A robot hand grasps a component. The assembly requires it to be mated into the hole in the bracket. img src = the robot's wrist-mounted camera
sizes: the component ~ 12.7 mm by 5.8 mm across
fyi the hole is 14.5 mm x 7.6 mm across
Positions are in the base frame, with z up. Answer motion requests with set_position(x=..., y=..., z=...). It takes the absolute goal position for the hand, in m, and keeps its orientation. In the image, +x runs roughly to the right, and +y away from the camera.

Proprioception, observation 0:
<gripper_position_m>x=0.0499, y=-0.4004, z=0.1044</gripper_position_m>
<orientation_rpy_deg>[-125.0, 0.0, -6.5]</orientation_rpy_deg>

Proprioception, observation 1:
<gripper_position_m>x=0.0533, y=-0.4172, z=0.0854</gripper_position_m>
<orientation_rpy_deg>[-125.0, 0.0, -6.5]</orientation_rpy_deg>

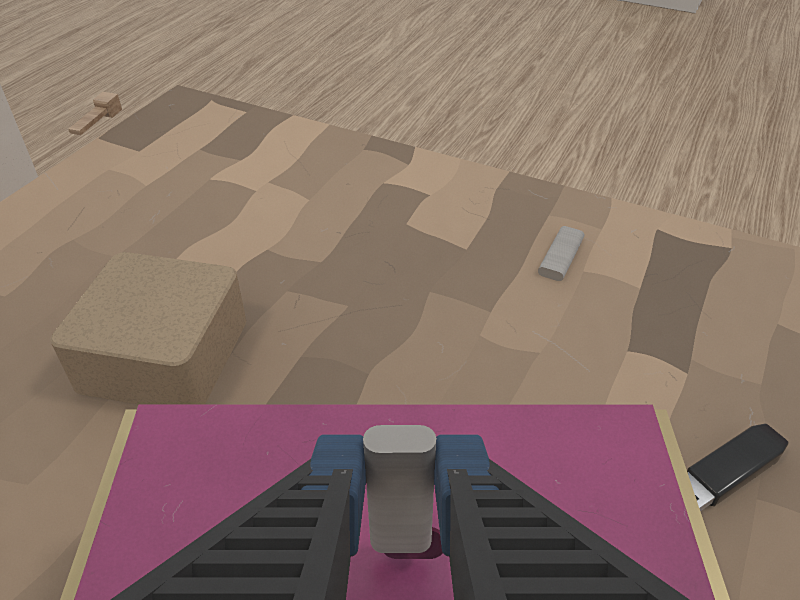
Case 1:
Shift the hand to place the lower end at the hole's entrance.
set_position(x=0.0563, y=-0.4144, z=0.0784)

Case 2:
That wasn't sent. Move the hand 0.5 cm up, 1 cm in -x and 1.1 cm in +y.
set_position(x=0.0433, y=-0.4062, z=0.0904)

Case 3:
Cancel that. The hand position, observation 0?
x=0.0499, y=-0.4004, z=0.1044
